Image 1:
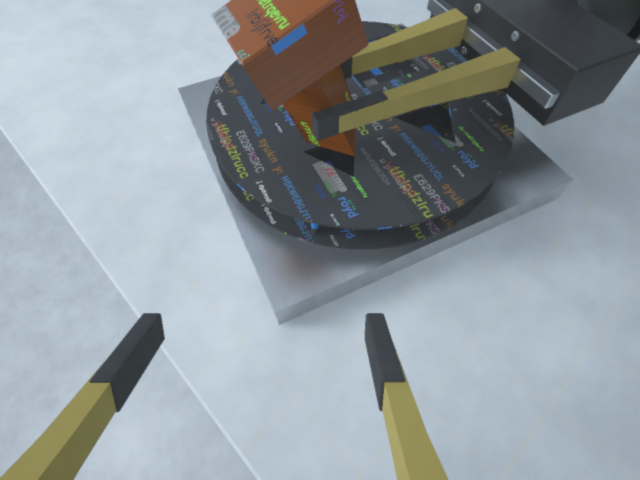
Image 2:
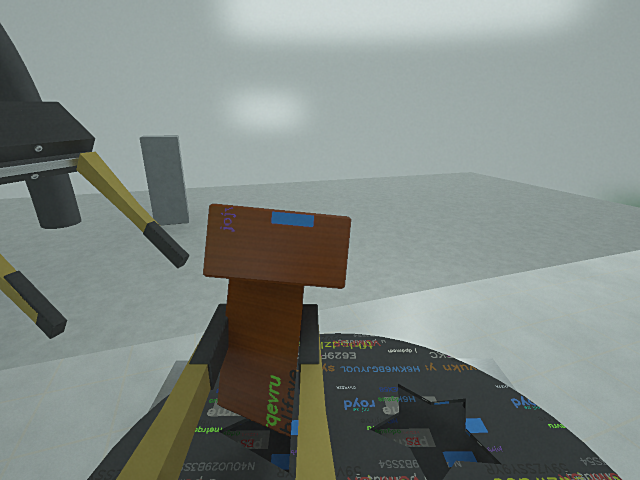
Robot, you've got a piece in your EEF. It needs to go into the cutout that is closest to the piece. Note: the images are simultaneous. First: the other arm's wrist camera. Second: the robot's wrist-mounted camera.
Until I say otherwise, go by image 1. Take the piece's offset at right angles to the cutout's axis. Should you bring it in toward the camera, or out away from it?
In toward the camera
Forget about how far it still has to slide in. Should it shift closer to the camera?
Yes
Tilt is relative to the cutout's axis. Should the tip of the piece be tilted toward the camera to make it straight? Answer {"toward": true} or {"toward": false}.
{"toward": true}
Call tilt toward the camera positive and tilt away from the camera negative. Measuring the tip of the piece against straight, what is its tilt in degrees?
-5°
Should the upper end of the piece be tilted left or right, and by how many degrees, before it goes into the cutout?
Right, 20 degrees
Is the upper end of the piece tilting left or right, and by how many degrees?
Left, 20 degrees
